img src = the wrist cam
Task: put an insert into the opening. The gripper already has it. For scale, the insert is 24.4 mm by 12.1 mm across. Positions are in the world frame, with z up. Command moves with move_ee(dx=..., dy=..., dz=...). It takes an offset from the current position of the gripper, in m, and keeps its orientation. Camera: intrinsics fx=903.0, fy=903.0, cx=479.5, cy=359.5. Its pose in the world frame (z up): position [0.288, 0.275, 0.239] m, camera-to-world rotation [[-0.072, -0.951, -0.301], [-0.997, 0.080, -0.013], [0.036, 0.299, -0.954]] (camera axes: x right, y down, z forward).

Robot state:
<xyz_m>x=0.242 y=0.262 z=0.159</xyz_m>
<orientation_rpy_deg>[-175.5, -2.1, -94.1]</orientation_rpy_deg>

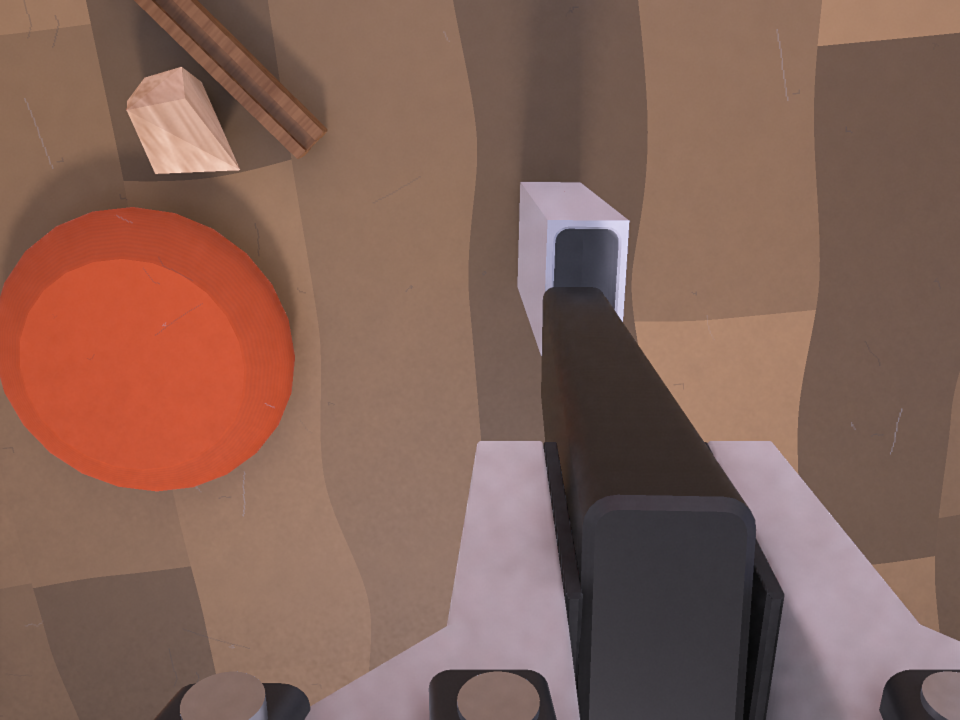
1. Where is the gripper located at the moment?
x=0.242 y=0.262 z=0.159
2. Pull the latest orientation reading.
[-175.5, -2.1, -94.1]
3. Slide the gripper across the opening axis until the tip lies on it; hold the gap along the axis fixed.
move_ee(dx=0.011, dy=-0.003, dz=0.000)
